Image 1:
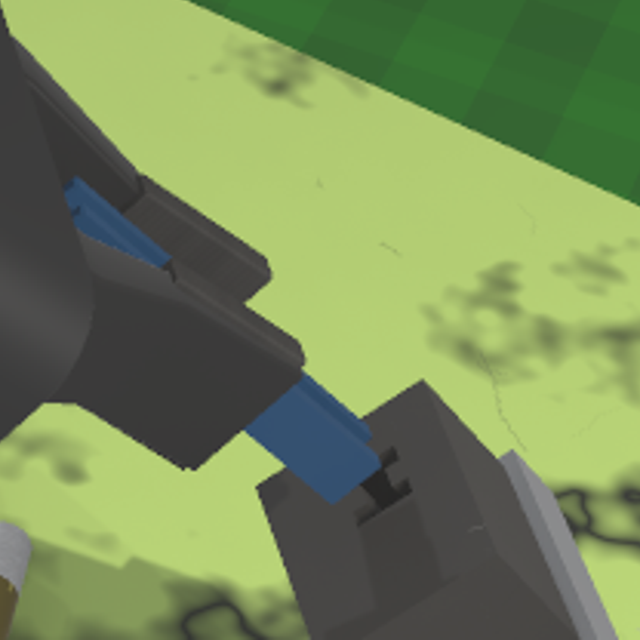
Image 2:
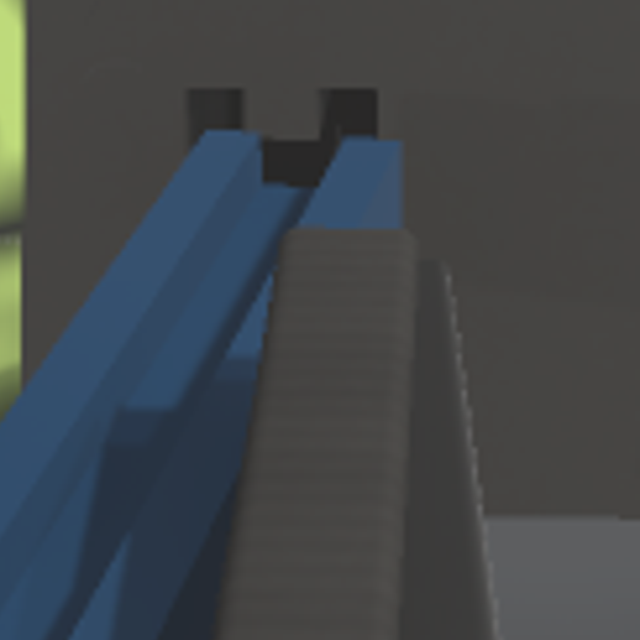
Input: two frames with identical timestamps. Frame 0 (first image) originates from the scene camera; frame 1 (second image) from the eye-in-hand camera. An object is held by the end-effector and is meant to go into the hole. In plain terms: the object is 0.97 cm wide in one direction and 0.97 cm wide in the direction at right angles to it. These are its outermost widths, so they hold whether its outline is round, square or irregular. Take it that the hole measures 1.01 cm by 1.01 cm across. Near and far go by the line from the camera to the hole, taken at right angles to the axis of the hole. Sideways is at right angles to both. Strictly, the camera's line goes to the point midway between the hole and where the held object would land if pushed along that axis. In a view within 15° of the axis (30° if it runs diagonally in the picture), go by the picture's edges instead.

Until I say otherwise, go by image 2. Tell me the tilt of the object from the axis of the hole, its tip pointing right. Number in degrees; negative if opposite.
8
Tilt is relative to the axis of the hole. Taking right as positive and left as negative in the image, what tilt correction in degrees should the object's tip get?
-8°
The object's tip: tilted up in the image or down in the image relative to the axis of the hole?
up
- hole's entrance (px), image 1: (375, 486)
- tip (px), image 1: (352, 467)
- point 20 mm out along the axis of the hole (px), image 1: (308, 416)
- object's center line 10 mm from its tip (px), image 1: (309, 430)
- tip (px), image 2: (305, 223)
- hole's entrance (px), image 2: (280, 182)
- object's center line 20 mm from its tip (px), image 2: (205, 407)
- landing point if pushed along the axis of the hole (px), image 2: (315, 183)
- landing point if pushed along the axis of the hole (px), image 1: (379, 494)
